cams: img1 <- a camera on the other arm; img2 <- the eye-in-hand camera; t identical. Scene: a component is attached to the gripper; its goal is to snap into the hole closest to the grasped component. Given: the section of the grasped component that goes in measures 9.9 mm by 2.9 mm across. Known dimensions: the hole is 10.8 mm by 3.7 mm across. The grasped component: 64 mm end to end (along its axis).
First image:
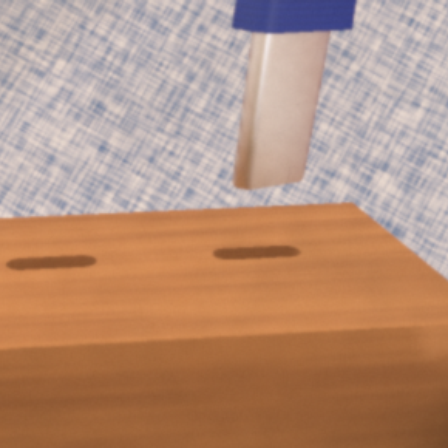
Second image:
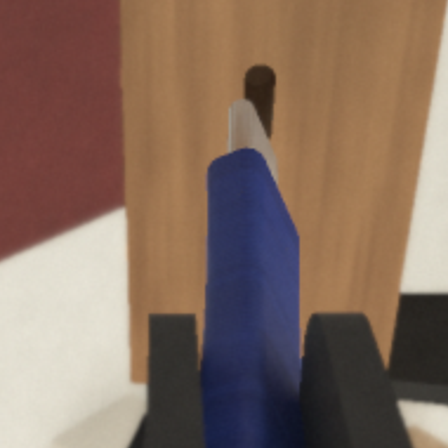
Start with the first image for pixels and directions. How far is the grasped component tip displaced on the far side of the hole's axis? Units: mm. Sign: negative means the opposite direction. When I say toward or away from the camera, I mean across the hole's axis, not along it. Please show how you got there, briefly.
The first image: tip at [267, 182], hole at [256, 252]
The second image: tip at [253, 135], hole at [258, 106]
Let g be the gap along the axis, d the offset away from the first image's camera, and s the offset to the right in the first image
s ≈ 0.4 mm
In the first image it looks 8.1 mm out along the axis: 0.93 g + 0.37 d = 8.1
In the second image it looks -0.5 mm across the axis (right is positive): -0.93 d + 0.36 s = -0.5
Solving: g = 8.4 mm, d = 0.7 mm
Answer: 0.7
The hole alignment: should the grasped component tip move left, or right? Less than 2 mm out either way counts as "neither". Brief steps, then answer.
Tip at [267, 182], hole at [256, 252]
Gap along the axis ≈ 8.4 mm
Pushed straight in, it lands at [260, 250]
Its miss has a component of 3.6 px right
Scale that way ≈ 8.48 px/mm
Offset = 3.6 / 8.48 = 0.4 mm
Answer: neither
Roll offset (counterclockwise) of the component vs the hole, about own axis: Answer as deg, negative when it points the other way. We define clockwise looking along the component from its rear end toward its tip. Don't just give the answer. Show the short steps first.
Across its tip, its midline runs from [236, 187] to [297, 177]
Matched to the hole, that would run from [228, 182] to [307, 182]
So it's rolled about 25° counterclockwise
Answer: 25
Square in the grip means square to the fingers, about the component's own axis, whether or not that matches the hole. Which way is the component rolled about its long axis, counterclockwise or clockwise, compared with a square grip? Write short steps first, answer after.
Across its tip, its midline runs from [236, 187] to [297, 177]
Square in the fingers, that would run from [228, 182] to [307, 182]
So it's rolled about 25° counterclockwise
Answer: Counterclockwise
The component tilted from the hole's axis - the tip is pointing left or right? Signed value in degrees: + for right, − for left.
-3
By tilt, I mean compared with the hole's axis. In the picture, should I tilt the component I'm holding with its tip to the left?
No
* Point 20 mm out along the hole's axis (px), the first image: [275, 77]
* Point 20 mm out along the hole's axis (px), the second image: [257, 194]
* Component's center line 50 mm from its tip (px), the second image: [254, 413]
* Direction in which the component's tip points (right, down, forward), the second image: [0.09, -0.63, 0.77]
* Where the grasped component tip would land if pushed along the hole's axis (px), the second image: [254, 101]
